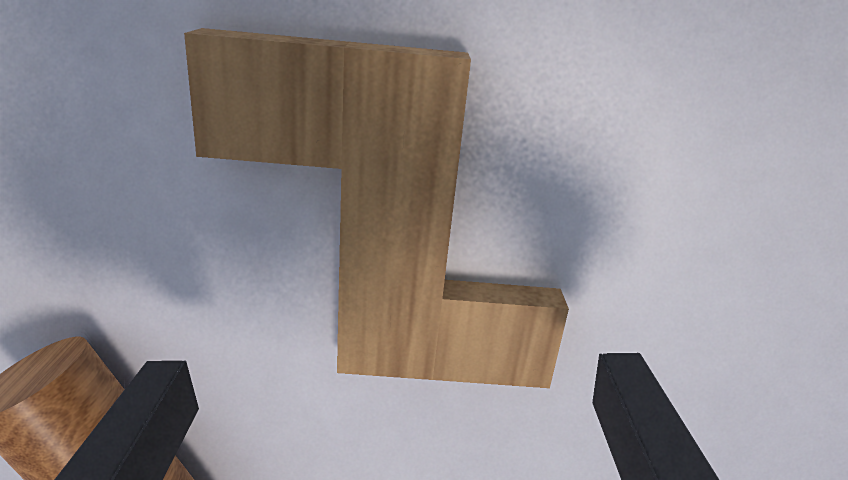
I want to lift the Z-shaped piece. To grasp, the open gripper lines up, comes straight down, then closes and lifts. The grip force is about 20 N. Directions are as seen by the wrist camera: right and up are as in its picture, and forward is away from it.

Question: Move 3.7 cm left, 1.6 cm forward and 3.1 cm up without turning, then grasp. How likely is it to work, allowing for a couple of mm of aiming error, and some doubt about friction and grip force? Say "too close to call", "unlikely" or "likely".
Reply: unlikely

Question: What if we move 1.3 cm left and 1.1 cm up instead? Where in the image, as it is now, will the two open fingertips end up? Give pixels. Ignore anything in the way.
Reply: (138, 336) and (540, 329)

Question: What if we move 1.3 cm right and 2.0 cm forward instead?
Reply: (271, 365) and (620, 360)

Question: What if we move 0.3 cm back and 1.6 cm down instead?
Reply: (187, 457) and (599, 452)
